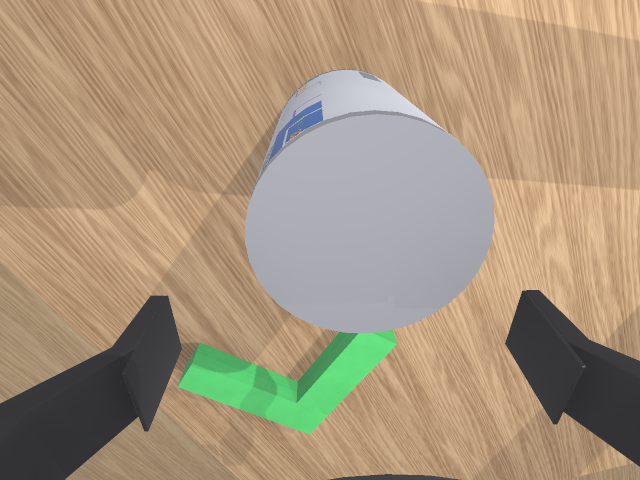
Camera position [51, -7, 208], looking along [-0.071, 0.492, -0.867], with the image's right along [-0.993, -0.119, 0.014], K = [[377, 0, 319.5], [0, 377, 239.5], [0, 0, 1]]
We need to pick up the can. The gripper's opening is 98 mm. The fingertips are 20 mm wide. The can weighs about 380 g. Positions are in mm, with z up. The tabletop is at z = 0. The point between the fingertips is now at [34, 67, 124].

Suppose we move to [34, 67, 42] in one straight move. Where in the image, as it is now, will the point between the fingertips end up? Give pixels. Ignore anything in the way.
[332, 203]

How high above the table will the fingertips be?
42 mm

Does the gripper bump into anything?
Yes

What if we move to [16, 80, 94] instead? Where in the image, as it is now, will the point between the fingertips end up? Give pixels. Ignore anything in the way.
[380, 296]

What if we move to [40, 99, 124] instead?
[313, 393]

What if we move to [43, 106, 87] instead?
[304, 329]

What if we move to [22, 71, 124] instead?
[381, 335]

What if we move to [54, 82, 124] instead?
[273, 354]

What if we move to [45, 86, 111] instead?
[302, 335]

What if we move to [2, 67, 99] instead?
[430, 279]
